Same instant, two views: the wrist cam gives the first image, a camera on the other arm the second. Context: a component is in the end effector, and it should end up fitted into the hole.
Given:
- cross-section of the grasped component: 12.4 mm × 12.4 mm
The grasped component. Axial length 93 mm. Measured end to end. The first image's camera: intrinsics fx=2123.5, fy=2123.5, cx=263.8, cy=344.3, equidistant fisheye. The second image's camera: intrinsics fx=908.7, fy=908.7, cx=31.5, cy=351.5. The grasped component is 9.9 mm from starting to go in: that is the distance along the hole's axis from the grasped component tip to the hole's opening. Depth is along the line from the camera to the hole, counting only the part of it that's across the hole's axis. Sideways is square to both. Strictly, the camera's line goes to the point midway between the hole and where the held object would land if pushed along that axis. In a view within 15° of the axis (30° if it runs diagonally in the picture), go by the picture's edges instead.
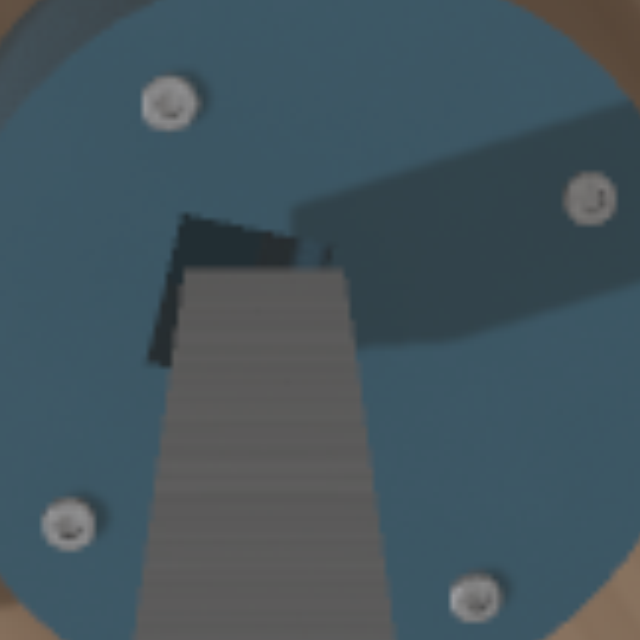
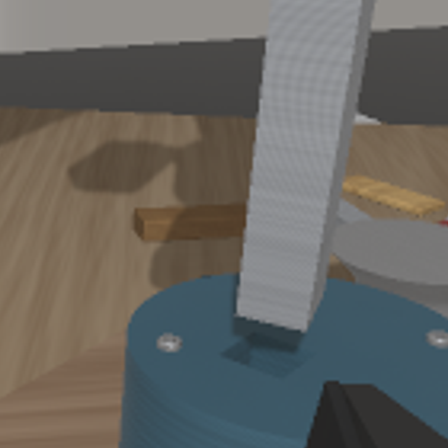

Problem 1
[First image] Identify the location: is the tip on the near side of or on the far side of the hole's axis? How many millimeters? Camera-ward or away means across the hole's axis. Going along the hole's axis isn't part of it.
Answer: 0.9 mm to the far side
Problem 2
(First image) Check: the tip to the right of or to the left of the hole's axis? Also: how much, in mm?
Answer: 0.3 mm right
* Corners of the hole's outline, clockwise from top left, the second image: (218, 355), (254, 331), (316, 353), (282, 379)
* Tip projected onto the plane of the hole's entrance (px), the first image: (247, 312)
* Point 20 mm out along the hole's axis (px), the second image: (283, 253)
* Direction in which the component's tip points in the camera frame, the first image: [0.00, -0.29, 0.96]
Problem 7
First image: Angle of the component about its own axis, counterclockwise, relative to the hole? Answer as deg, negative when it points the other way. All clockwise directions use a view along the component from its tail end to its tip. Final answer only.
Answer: 14.1
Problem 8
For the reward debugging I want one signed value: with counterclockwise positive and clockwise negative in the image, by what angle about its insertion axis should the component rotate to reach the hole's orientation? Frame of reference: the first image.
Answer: -14.1°
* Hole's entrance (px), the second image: (267, 354)
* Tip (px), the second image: (280, 305)
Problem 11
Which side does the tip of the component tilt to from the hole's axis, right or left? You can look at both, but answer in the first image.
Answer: Right
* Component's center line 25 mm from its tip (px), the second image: (298, 177)
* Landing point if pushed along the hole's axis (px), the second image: (272, 353)
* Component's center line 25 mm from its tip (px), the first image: (264, 452)
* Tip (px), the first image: (264, 344)
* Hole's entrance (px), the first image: (239, 304)
